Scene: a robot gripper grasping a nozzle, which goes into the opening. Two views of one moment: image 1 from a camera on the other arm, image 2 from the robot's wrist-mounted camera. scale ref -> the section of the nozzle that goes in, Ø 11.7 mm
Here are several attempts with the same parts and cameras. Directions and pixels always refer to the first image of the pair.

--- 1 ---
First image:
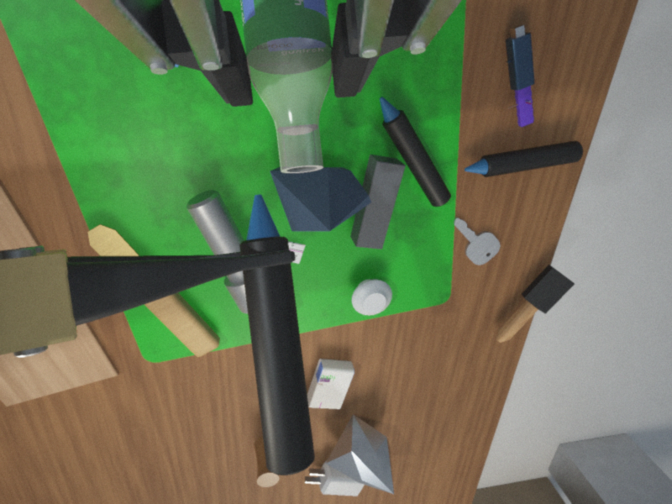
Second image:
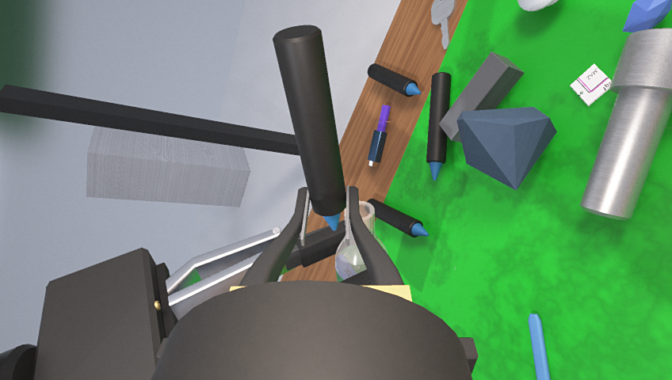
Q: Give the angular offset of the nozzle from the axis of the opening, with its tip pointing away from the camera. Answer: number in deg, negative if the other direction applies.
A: 3
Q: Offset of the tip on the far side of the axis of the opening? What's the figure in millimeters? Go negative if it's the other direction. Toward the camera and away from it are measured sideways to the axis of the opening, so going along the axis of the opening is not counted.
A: -22.1
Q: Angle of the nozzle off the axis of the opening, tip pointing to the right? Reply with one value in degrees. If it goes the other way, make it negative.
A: -1
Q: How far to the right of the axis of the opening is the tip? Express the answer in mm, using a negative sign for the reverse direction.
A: -17.0
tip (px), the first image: [258, 195]

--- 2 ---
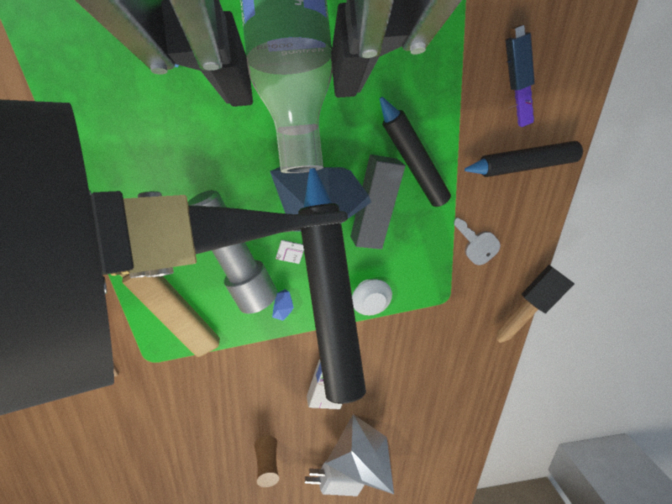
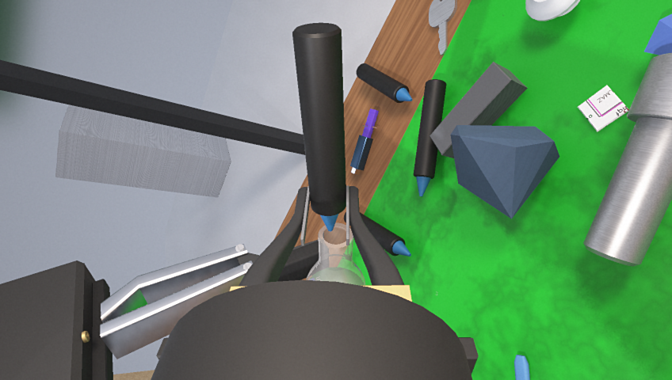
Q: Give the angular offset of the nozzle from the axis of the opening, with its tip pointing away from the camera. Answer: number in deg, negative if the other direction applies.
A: 2
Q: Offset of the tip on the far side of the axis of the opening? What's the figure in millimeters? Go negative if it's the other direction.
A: -0.7
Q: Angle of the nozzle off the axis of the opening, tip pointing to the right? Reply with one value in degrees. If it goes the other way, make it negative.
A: -2
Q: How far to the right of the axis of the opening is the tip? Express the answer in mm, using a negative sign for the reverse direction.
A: 4.1
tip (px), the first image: [312, 168]

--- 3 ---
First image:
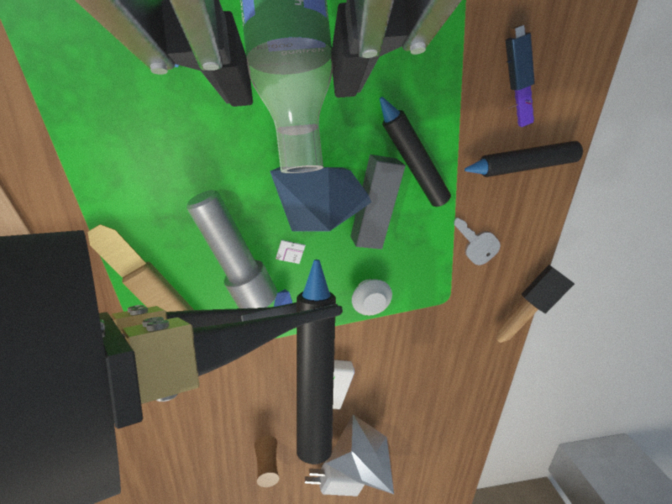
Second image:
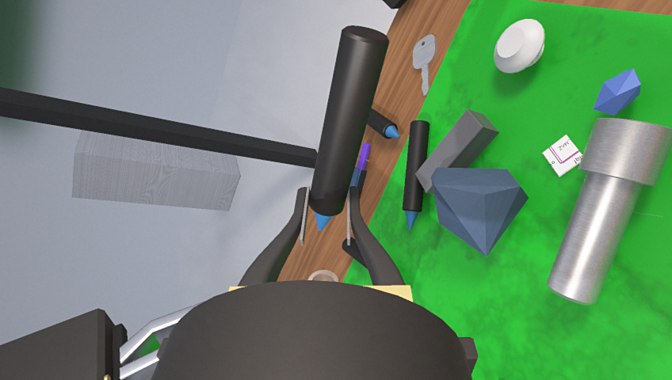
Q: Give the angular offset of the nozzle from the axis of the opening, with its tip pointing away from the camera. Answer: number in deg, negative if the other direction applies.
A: -12
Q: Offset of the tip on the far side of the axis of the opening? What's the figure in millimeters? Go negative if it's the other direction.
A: 2.1
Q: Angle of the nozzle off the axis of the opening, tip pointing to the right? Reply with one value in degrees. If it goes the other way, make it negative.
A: 7
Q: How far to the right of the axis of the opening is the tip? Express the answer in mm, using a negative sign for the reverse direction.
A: 1.9
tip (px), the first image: [316, 260]

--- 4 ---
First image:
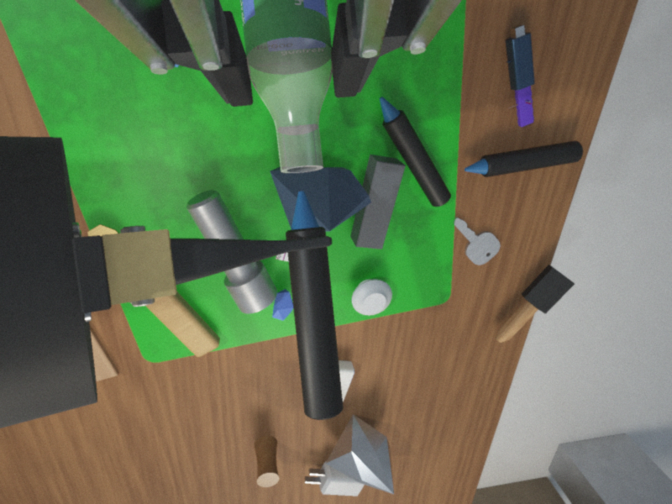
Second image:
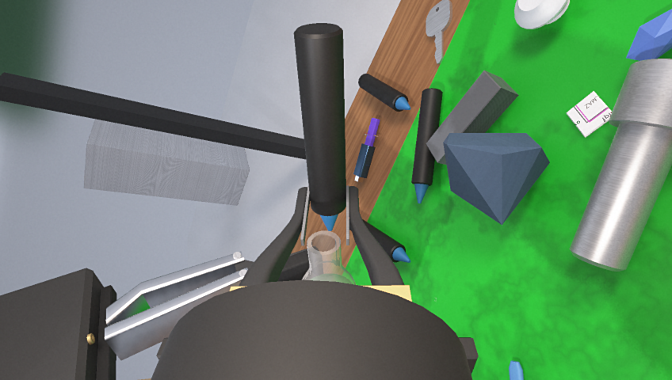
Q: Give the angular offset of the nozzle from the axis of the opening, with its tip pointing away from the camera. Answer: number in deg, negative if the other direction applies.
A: 0
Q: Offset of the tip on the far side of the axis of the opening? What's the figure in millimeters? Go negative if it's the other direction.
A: 3.4
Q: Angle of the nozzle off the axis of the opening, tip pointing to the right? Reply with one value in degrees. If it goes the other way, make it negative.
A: 0
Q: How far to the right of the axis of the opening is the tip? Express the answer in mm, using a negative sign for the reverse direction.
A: -1.3
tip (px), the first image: [301, 191]
